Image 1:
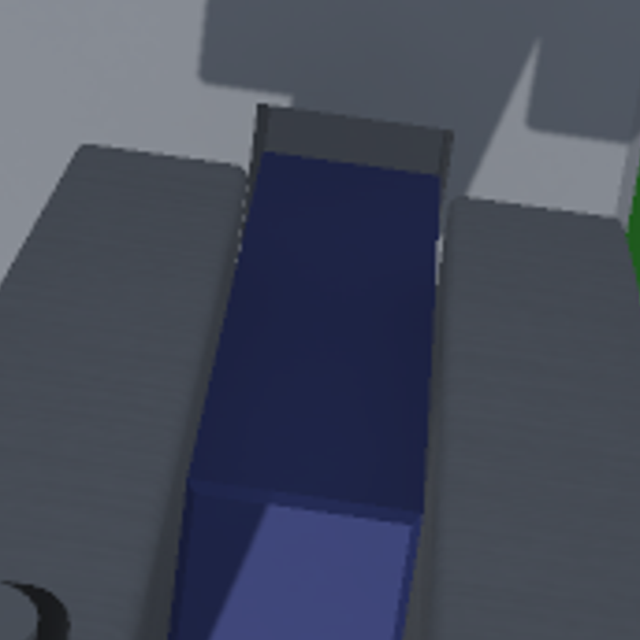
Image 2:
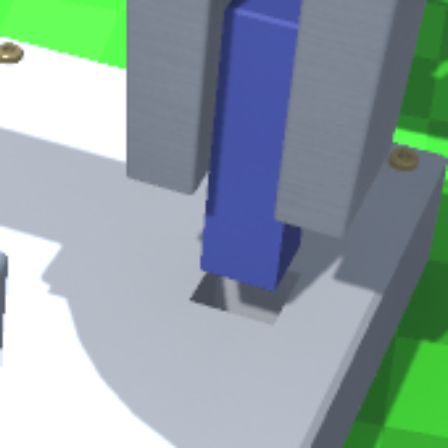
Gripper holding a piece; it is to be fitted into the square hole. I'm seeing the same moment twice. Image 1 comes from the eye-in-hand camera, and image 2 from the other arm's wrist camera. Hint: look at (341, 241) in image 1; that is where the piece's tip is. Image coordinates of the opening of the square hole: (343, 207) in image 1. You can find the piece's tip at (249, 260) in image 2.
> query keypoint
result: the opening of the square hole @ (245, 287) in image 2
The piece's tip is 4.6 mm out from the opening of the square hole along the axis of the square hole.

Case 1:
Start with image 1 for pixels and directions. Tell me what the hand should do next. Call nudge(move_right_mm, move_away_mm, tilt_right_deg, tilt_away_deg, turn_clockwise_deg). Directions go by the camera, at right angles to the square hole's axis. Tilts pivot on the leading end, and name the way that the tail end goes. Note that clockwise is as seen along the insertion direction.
nudge(-0.2, -0.2, 0, 0, 0)
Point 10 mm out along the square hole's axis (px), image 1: (332, 276)
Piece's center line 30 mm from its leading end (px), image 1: (304, 498)
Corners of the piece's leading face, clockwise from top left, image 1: (270, 156), (432, 178), (409, 324), (252, 301)
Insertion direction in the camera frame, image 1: [0.11, -0.39, 0.91]
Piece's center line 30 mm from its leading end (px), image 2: (273, 63)
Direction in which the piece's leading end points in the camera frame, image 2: [-0.07, 0.76, 0.65]
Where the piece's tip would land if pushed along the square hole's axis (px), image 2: (246, 288)
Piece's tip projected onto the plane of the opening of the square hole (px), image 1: (345, 209)
